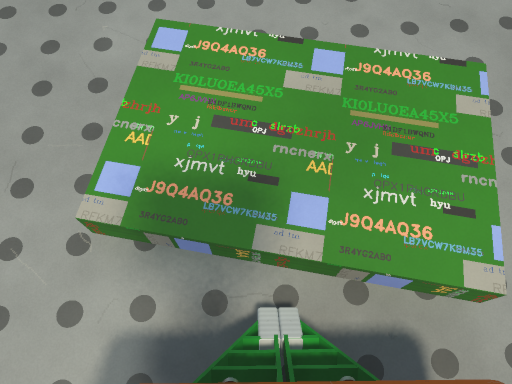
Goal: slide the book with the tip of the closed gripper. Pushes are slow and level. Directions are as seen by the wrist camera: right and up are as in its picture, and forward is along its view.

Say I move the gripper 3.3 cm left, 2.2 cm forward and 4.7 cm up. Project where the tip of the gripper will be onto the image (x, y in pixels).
(207, 202)

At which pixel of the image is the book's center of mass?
(299, 144)

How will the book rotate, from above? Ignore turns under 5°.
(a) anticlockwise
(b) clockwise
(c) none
b
